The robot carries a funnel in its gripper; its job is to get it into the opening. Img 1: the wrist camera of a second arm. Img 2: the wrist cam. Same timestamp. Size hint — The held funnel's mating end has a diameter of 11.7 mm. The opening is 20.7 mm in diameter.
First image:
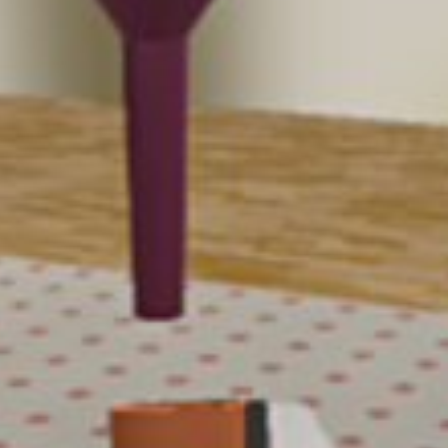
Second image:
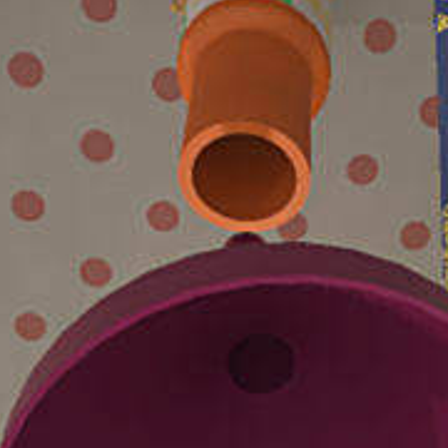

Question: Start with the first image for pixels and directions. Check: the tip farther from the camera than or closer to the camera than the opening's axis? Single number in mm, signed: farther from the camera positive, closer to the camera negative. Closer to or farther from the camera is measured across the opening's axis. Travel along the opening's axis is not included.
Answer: 5.5
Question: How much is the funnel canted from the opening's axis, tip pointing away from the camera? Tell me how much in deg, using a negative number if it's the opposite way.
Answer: 20.3
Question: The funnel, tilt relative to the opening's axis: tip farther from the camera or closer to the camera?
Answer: farther
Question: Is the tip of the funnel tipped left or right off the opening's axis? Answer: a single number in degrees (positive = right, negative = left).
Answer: -1.7
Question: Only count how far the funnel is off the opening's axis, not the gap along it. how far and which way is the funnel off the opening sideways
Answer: 3.3 mm left
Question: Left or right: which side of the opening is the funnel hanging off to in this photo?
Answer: left
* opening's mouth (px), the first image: (182, 403)
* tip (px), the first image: (159, 313)
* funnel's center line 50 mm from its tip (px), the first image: (154, 30)
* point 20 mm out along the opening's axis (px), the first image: (176, 288)
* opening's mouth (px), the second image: (244, 179)
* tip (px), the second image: (246, 255)
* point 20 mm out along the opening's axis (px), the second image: (238, 242)
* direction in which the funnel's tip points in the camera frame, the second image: [-0.15, -0.45, 0.88]
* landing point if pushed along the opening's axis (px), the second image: (250, 205)
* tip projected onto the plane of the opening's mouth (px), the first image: (163, 403)
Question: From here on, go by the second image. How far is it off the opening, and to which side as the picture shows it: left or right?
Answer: 1.6 mm to the right
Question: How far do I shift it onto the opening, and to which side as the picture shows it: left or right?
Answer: 1.6 mm to the left
